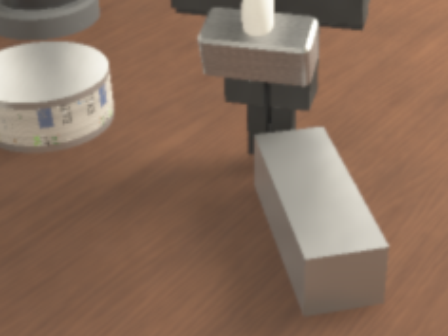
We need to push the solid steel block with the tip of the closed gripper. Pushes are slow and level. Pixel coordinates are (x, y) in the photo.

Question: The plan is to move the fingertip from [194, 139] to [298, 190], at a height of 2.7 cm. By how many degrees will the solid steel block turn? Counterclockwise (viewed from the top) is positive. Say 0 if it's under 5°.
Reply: -26
